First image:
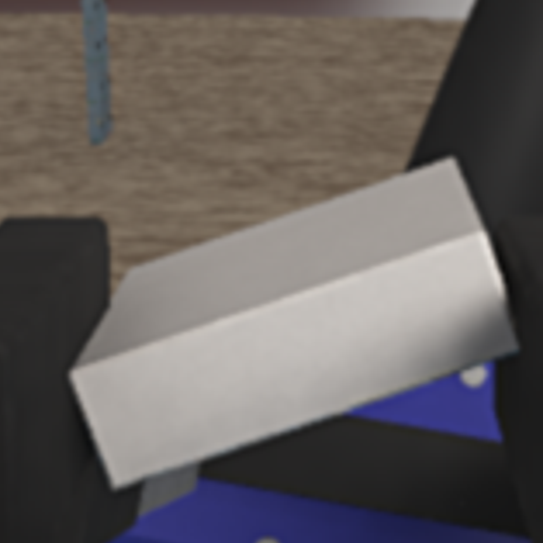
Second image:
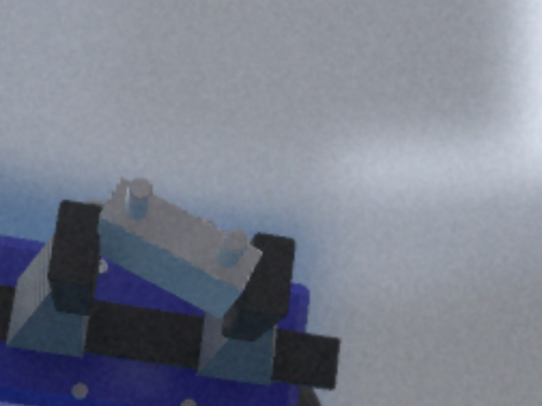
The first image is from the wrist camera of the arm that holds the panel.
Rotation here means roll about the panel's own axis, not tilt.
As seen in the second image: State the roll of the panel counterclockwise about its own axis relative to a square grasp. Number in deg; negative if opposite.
-19

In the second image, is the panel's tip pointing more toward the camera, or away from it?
Toward

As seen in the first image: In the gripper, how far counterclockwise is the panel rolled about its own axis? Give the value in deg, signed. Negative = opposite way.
+19

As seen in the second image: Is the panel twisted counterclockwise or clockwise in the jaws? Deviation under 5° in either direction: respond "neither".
Clockwise

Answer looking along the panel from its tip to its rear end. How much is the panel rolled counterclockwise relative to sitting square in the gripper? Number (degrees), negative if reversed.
-19
